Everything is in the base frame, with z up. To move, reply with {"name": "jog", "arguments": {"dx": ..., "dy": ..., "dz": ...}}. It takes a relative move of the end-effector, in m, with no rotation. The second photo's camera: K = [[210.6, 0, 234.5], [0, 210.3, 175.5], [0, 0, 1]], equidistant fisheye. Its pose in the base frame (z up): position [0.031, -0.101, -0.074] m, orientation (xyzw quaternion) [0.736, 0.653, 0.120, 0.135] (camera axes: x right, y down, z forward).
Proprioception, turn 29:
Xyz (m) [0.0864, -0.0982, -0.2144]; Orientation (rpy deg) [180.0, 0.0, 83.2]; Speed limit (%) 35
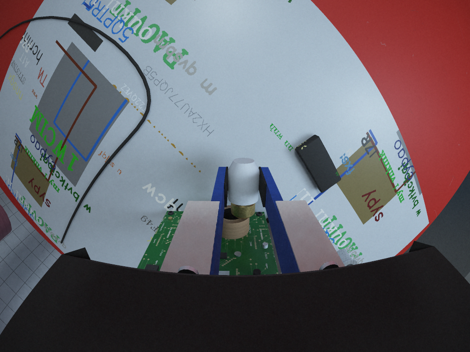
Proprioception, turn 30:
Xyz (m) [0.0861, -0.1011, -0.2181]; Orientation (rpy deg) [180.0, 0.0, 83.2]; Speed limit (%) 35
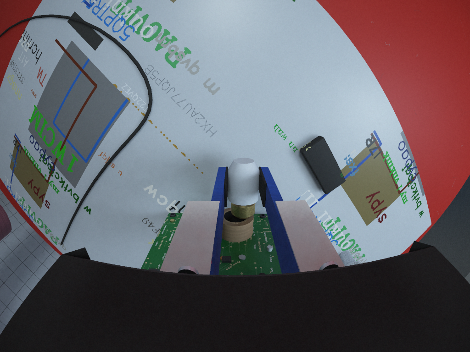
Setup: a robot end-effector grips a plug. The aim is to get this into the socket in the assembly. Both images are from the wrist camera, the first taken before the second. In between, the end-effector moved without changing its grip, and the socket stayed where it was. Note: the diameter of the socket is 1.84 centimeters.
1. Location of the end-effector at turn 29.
[0.0864, -0.0982, -0.2144]
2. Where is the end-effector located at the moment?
[0.0861, -0.1011, -0.2181]
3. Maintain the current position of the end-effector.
{"name": "jog", "arguments": {"dx": 0.0000, "dy": 0.0000, "dz": 0.0000}}
